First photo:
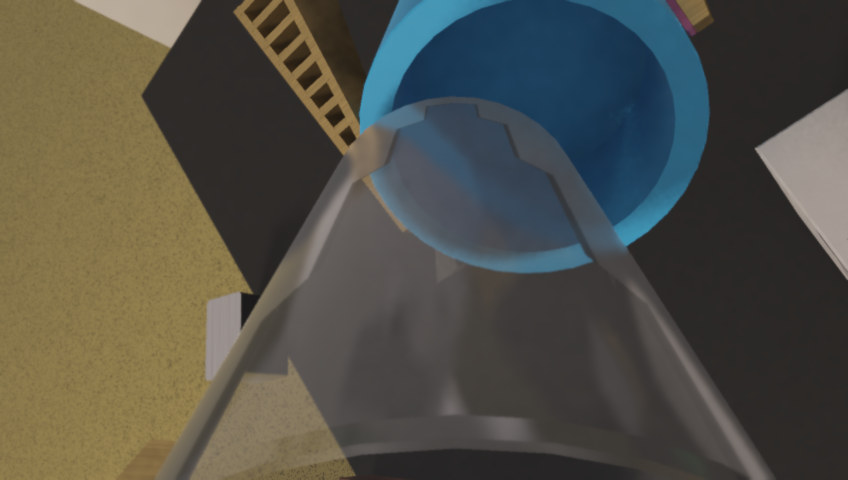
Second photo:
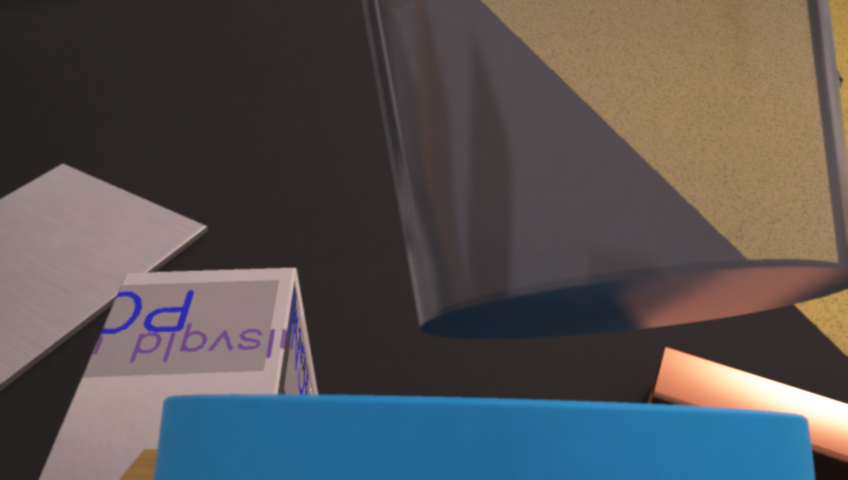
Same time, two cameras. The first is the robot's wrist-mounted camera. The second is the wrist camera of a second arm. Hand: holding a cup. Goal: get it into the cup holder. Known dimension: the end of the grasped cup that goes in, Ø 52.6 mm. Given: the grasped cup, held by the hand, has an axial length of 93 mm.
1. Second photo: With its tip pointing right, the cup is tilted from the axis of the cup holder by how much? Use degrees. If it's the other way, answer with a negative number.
6

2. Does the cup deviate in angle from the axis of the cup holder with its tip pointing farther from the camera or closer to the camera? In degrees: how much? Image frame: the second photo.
Farther, 2°
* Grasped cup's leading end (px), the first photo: (454, 217)
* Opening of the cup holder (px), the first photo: (528, 140)
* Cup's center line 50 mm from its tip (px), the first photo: (456, 386)
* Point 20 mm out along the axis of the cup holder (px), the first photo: (530, 190)
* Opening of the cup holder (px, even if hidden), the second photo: (474, 408)
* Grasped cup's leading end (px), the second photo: (624, 312)
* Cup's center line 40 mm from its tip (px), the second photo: (581, 33)
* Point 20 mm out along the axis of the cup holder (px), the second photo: (475, 252)
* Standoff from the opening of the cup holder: 12.5 mm
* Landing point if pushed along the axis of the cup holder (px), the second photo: (629, 413)
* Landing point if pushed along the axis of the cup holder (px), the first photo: (457, 185)
